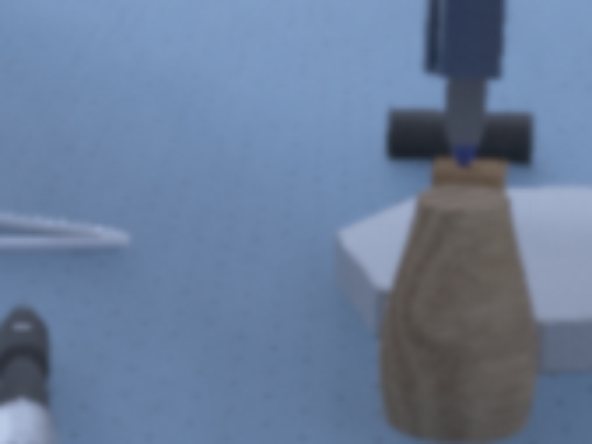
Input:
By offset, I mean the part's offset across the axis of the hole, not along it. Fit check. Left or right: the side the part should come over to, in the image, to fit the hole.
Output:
Right
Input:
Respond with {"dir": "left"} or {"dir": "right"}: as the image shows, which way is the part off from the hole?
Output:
{"dir": "left"}
